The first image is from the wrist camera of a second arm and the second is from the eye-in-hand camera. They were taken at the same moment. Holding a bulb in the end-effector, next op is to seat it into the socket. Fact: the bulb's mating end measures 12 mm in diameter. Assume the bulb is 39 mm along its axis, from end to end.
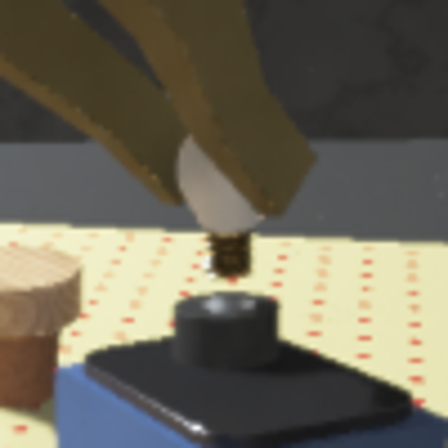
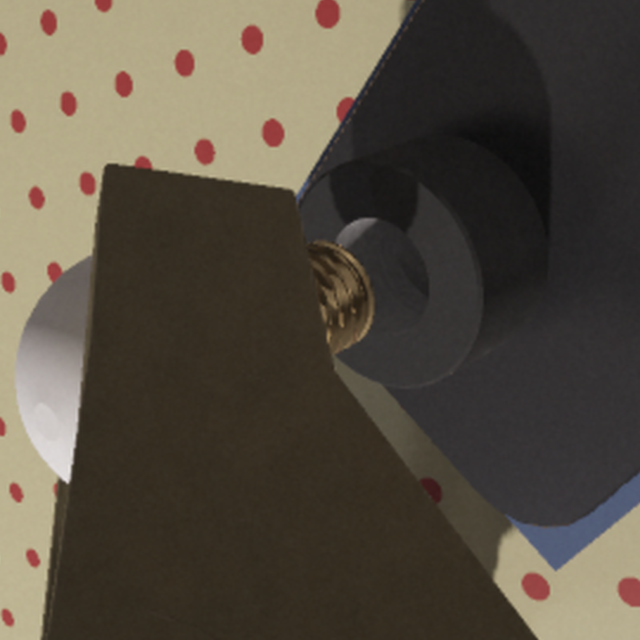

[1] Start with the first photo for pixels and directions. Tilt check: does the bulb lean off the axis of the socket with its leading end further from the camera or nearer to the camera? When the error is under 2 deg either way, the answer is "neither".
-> neither
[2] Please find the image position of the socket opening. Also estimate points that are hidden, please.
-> [225, 304]
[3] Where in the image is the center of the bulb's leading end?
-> [228, 275]
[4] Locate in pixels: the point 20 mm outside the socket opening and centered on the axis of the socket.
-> [227, 224]
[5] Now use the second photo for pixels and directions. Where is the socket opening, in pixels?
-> [378, 277]
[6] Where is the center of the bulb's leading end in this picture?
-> [333, 293]
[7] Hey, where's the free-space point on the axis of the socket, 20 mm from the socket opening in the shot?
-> [254, 333]
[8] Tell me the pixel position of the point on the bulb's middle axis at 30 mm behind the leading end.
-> [123, 387]
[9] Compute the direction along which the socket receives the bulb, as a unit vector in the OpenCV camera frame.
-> [0.72, -0.32, 0.61]
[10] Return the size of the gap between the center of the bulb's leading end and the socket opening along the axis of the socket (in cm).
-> 0.7 cm
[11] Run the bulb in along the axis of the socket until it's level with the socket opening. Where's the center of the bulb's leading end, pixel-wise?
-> [376, 273]
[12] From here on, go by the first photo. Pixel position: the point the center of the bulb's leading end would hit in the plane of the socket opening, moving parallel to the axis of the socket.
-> [227, 303]
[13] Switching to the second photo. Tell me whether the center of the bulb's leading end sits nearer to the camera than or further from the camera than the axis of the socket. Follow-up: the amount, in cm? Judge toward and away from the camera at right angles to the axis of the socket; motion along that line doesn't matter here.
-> 0.0 cm
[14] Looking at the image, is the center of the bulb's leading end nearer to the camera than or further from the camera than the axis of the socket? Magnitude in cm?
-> 0.0 cm
